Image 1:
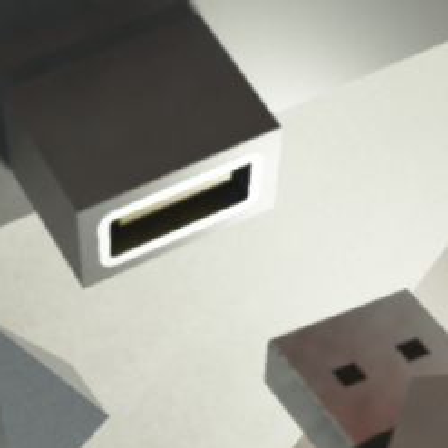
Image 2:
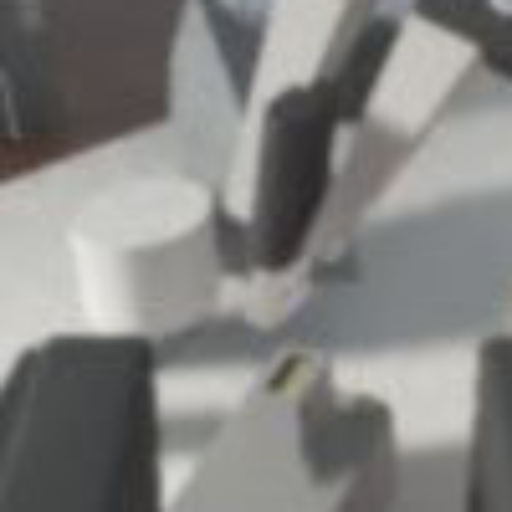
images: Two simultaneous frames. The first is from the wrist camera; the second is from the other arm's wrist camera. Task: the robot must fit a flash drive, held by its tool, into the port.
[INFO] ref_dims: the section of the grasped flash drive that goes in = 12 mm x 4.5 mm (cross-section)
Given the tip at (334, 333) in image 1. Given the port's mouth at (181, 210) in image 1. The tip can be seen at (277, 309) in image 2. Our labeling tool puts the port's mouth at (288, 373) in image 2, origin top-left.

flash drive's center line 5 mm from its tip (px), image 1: (372, 377)
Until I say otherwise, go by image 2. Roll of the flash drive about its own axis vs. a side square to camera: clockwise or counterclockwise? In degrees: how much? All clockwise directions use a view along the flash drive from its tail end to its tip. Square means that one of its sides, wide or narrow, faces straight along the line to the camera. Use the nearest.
Unclear from this view: somewhere between 36° clockwise and 3° clockwise. A closer look or another angle would help.
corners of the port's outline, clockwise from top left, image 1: (107, 220), (253, 159), (249, 200), (109, 260)
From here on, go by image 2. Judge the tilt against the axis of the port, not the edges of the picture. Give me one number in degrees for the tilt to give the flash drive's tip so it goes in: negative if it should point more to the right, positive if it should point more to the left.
-10°
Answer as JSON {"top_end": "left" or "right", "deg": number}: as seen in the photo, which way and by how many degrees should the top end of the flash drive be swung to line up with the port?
{"top_end": "left", "deg": 10}
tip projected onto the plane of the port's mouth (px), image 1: (229, 181)
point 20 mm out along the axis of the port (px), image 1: (314, 410)
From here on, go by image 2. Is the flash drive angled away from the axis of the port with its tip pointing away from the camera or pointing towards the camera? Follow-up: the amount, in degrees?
5° away
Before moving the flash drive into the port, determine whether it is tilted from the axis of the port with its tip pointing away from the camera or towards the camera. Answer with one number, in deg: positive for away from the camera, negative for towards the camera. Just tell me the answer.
5
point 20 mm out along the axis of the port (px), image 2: (279, 274)
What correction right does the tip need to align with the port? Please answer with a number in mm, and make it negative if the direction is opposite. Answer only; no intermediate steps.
0.9
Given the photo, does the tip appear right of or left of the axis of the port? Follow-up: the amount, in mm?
0.9 mm left
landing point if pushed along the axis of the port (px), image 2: (285, 387)
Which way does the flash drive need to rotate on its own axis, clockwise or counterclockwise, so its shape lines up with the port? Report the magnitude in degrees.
6° counterclockwise
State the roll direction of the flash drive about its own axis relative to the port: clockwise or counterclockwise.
clockwise
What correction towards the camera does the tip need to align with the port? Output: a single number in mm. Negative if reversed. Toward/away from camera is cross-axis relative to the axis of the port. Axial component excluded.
-4.2
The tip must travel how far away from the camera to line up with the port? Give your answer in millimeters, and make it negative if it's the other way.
4.2
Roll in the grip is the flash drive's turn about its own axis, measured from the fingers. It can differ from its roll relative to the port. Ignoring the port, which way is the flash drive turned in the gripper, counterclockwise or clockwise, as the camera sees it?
It's turned clockwise in the gripper.
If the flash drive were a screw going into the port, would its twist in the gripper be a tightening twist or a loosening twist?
It would be a tightening twist of 6 degrees.
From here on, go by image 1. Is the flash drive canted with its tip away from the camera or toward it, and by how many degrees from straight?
Tip away from the camera, 10°
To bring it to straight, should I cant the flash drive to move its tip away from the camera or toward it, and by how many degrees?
Tip toward the camera, 10°
